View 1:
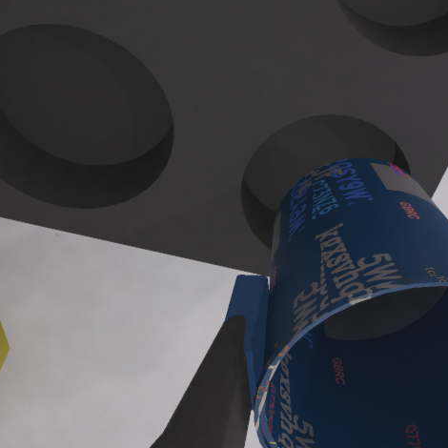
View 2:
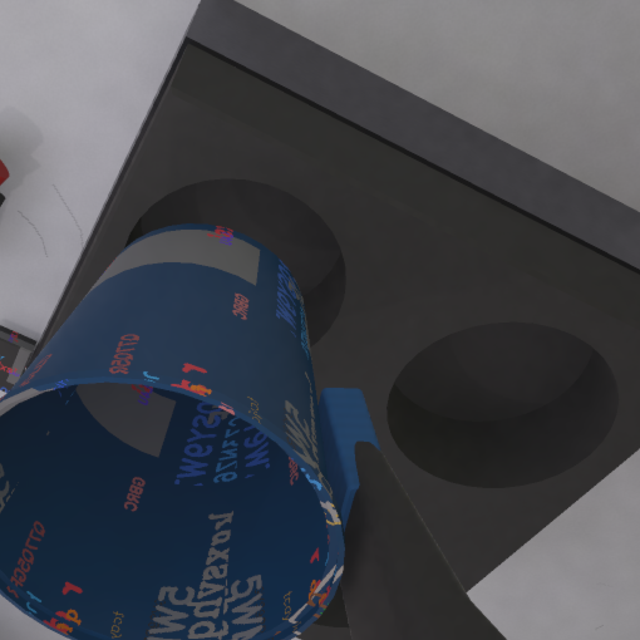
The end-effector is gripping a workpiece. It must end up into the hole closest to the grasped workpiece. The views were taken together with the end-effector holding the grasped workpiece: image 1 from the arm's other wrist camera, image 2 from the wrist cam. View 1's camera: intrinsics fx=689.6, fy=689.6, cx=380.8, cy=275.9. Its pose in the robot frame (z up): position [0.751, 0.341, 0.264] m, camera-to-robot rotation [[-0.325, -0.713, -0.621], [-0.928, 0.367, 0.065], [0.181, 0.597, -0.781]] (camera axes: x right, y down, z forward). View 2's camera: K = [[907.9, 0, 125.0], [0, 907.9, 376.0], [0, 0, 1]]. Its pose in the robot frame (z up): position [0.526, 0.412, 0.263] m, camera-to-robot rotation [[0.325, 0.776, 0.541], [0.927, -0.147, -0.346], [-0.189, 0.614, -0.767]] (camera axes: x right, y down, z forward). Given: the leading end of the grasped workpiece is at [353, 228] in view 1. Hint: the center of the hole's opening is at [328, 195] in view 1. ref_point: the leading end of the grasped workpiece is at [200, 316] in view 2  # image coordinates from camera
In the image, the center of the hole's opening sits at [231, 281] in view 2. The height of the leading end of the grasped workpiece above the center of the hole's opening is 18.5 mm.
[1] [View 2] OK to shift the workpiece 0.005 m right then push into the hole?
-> Yes. It's already straight, so go ahead.
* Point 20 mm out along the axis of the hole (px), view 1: [336, 228]
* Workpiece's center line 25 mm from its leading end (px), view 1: [369, 278]
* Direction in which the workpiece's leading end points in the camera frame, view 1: [-0.21, -0.61, 0.76]
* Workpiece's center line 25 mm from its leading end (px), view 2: [182, 381]
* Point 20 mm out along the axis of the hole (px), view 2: [222, 328]
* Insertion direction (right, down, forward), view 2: [0.19, -0.61, 0.77]
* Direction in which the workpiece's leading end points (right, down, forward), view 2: [0.22, -0.59, 0.78]
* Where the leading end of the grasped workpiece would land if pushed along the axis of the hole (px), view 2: [209, 274]
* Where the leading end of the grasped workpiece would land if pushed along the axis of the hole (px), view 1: [344, 197]
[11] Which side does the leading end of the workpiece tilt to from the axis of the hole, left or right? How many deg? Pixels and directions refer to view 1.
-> Left, 1°
